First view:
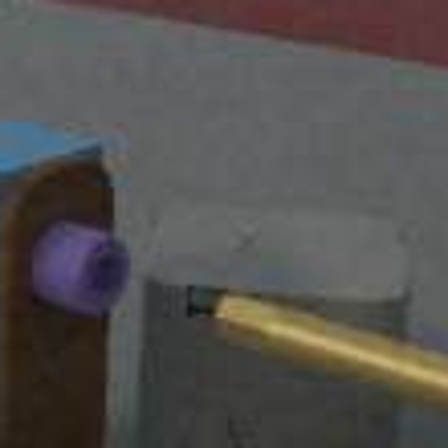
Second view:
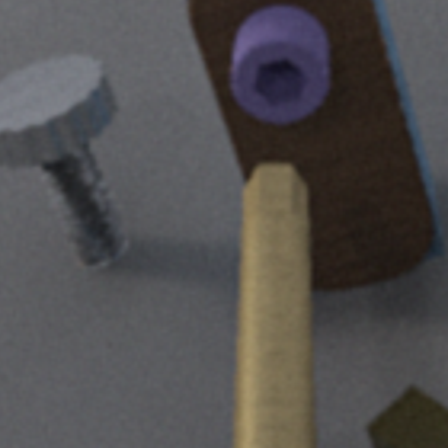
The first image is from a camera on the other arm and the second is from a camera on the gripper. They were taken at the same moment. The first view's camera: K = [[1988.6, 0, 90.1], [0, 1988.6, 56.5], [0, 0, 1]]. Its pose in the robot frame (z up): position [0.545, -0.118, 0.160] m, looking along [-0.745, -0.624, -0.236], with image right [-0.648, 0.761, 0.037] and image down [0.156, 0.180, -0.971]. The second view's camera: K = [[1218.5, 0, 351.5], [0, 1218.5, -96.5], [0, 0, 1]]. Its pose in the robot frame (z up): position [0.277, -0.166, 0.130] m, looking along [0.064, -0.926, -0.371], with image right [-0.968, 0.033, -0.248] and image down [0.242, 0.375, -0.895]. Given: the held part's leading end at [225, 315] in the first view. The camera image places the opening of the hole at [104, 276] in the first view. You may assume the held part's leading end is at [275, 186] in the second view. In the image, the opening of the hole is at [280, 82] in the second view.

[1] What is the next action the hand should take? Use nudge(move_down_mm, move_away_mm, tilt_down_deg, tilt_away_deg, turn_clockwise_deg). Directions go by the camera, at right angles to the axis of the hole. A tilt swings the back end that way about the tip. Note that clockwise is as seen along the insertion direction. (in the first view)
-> nudge(0.1, 0.0, 1, -1, -15)
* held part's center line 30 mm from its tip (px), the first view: [390, 366]
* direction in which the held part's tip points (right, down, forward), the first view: [-0.78, -0.18, 0.60]
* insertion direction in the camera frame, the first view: [-0.76, -0.18, 0.62]
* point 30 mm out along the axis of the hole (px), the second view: [274, 212]
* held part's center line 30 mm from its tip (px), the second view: [275, 362]
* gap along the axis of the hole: 2.49 cm
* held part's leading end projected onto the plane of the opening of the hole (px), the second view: [280, 81]
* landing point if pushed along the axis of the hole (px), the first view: [104, 275]
